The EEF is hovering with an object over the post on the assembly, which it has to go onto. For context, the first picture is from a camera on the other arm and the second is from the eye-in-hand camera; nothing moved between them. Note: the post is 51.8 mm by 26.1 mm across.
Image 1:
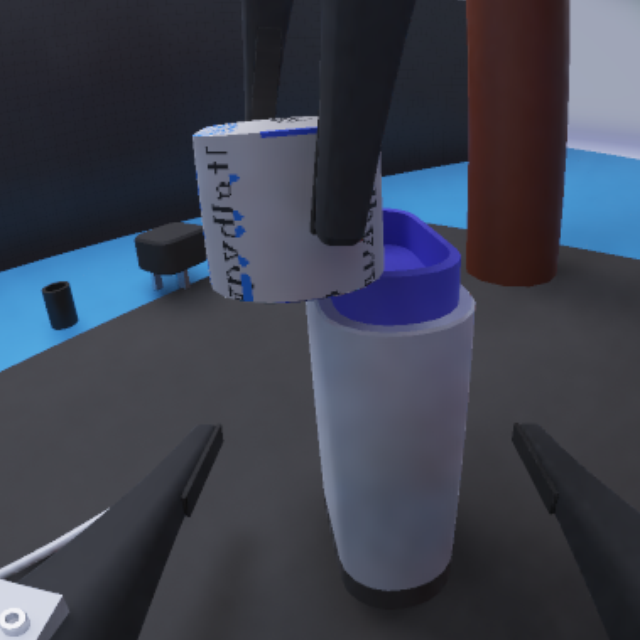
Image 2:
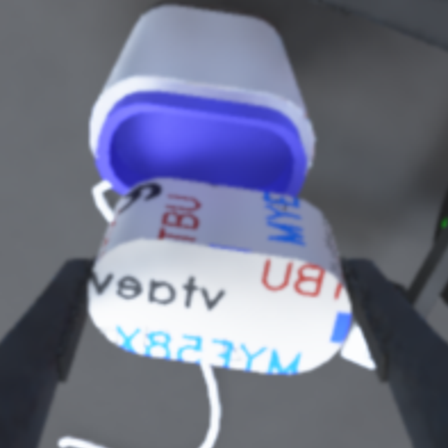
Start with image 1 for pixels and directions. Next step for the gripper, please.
Shift the object 19.1 mm to the right and 11.3 mm away from the viewer. Then push it straight on.
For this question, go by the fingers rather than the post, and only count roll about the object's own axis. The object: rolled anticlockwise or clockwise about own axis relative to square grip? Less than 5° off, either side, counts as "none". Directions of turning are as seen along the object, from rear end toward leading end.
Clockwise
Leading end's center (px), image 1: [289, 251]
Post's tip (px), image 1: [379, 235]
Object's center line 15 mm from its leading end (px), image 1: [283, 178]
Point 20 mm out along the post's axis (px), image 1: [376, 146]
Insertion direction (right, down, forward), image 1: [0.04, 0.92, 0.40]
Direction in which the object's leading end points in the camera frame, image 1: [0.05, 0.93, 0.37]
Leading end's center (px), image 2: [221, 239]
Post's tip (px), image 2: [201, 161]
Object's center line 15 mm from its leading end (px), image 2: [219, 276]
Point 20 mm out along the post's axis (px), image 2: [198, 205]
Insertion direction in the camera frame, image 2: [0.02, -0.37, 0.93]
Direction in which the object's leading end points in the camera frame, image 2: [0.05, -0.37, 0.93]
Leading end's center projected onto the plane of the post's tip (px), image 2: [221, 236]
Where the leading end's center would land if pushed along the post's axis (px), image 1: [290, 256]
